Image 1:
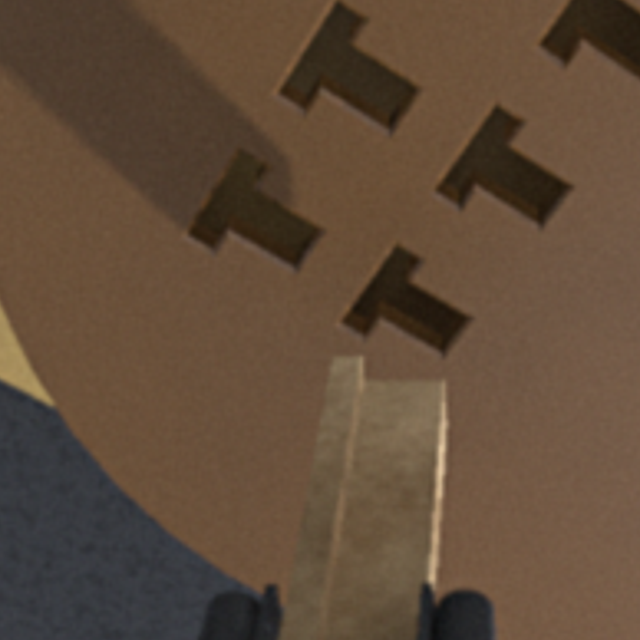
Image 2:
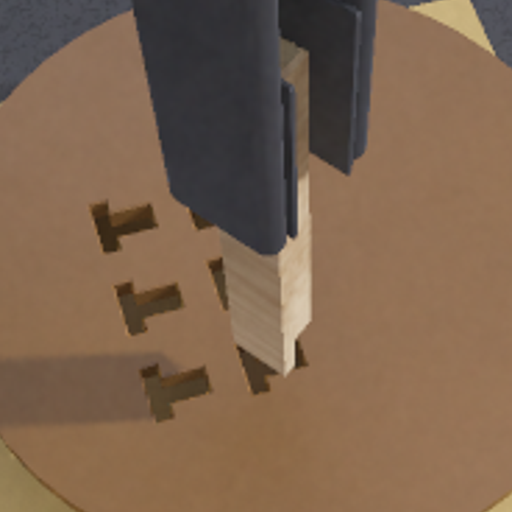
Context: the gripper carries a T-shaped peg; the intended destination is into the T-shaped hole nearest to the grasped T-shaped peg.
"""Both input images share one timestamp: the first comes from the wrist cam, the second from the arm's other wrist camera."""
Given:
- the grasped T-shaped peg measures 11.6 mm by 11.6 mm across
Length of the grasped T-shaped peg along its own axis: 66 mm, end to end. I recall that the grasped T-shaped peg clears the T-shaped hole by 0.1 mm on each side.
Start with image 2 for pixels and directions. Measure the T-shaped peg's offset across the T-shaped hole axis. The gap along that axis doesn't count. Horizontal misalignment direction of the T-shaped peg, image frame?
right
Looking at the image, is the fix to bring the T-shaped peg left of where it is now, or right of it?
The fix is to bring it left.
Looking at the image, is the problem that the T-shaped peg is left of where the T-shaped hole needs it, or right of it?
It's right of it.
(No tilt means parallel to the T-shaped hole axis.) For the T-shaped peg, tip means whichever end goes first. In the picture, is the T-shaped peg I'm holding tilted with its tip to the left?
No
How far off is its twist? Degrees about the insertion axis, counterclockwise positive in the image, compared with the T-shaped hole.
+36
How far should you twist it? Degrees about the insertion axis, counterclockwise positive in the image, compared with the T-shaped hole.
-36
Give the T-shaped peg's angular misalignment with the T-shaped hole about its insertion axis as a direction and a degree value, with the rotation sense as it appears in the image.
anticlockwise 36 deg
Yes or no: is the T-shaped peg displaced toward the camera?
Yes
